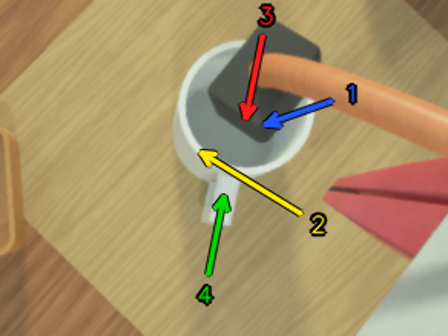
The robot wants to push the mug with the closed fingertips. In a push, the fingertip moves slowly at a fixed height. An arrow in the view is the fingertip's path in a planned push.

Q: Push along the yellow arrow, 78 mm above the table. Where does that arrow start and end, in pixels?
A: From (300, 213) to (201, 152)

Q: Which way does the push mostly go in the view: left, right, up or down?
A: left

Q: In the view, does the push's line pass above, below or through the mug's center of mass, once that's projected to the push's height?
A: Below it

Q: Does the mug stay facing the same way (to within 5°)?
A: No.
